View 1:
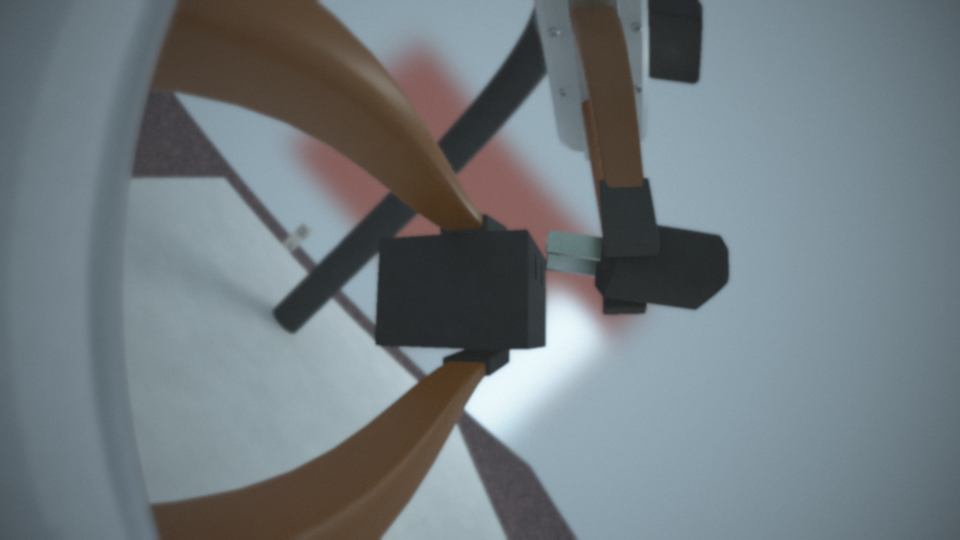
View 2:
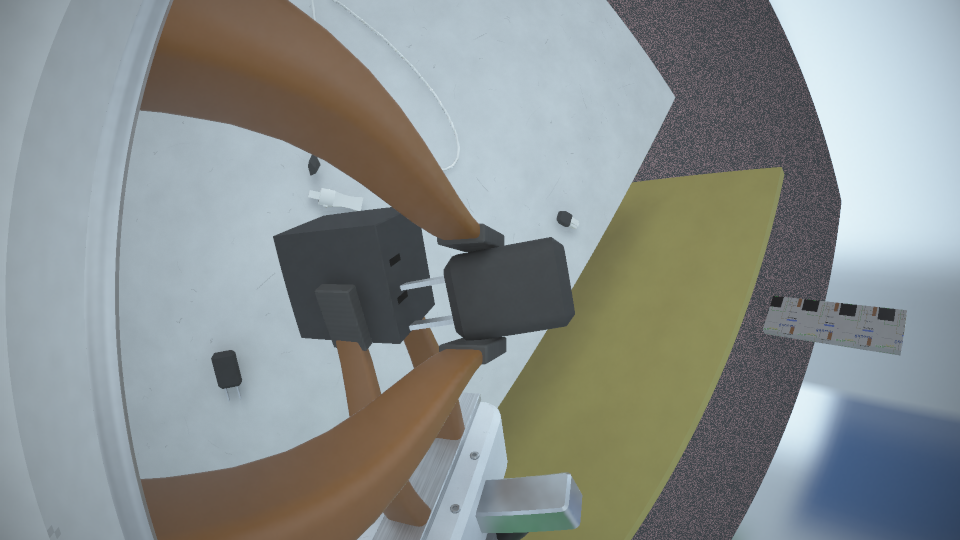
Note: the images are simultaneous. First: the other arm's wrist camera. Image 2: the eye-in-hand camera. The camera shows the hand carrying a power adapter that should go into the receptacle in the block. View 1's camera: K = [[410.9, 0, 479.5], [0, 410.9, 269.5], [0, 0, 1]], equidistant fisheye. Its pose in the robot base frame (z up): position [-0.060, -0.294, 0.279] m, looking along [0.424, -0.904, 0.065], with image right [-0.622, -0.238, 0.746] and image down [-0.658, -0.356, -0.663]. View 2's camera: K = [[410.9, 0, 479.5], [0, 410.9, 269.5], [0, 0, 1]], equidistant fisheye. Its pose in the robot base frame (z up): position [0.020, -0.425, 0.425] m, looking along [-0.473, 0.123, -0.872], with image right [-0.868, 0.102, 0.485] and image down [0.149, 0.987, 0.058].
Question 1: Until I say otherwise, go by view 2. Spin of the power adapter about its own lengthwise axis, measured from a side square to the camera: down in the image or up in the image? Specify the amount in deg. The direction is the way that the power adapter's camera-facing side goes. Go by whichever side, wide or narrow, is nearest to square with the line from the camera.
Down, 9°

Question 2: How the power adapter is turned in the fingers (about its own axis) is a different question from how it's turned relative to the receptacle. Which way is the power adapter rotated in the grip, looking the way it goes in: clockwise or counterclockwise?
counterclockwise

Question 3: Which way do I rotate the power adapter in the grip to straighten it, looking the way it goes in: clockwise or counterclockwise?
clockwise

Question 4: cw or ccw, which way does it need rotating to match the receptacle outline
ccw

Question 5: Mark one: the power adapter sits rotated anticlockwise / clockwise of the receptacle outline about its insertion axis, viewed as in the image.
clockwise

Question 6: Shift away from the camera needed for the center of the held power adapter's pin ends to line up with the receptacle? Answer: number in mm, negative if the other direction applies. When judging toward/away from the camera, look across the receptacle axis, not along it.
1

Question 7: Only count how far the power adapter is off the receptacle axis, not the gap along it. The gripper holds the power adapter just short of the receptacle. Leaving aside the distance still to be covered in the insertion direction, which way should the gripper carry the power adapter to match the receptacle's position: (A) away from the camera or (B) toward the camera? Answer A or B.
A

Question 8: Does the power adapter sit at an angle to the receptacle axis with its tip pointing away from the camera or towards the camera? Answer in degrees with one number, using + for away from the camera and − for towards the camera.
-7

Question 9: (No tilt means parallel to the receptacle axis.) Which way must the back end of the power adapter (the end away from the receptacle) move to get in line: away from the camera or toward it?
Toward it

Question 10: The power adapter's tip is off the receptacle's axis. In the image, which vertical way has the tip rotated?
Down
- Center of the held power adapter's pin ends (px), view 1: (546, 250)
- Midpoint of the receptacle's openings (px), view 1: (538, 270)
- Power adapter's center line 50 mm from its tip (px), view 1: (714, 275)
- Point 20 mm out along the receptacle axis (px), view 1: (605, 268)
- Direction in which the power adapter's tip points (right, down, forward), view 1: [-0.97, -0.14, 0.21]
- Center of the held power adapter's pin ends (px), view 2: (407, 306)
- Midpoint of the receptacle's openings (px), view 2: (398, 278)
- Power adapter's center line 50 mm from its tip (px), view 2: (567, 279)
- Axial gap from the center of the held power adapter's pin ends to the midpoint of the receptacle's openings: 3 mm
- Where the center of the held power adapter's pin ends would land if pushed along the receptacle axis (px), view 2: (397, 306)
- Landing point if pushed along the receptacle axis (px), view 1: (534, 251)
